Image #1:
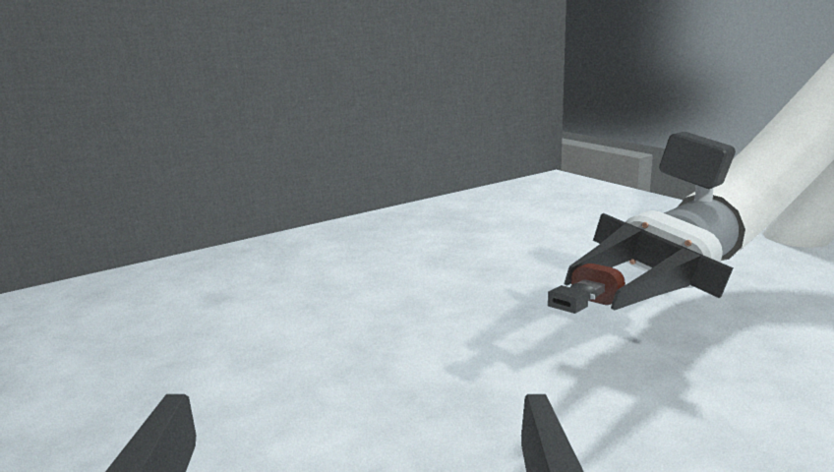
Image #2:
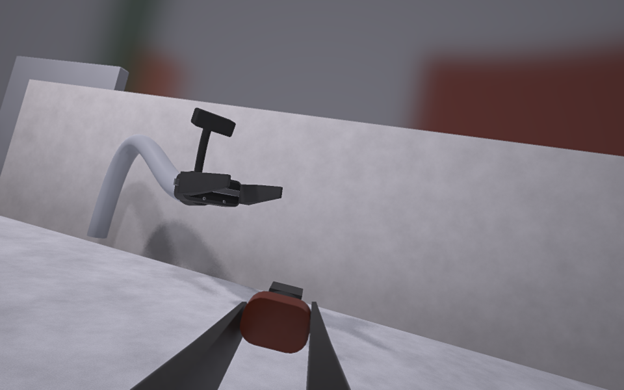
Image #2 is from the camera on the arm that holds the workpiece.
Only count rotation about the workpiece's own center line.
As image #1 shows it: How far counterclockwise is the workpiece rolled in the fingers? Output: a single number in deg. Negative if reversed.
+14

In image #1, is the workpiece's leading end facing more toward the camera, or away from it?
Toward

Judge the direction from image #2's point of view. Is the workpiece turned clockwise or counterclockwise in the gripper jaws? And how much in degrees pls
14 degrees clockwise
